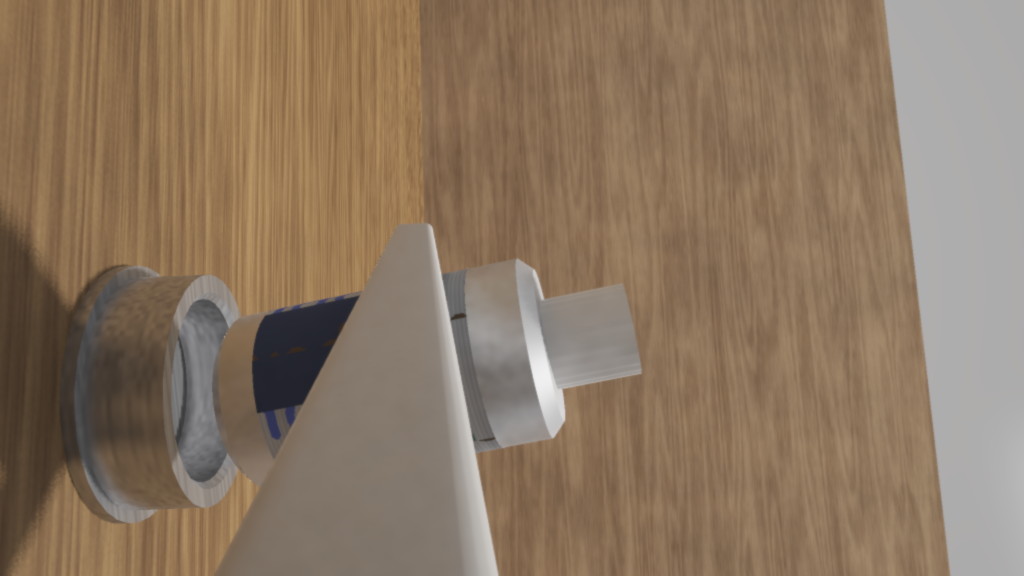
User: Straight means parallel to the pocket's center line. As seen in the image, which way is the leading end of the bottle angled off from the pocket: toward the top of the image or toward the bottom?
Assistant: bottom
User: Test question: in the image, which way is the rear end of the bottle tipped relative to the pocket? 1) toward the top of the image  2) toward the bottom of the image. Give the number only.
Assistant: 1
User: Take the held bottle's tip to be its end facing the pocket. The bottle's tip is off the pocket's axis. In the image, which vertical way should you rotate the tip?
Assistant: Up
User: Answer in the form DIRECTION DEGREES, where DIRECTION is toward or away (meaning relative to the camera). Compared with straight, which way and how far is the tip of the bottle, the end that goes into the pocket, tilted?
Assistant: away 8
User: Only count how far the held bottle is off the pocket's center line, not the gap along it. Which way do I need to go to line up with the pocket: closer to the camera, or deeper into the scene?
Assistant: Deeper into the scene.
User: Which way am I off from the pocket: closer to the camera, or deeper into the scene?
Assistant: Closer to the camera.
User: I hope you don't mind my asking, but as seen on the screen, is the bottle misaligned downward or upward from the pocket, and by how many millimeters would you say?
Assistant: Downward, 2.6 mm
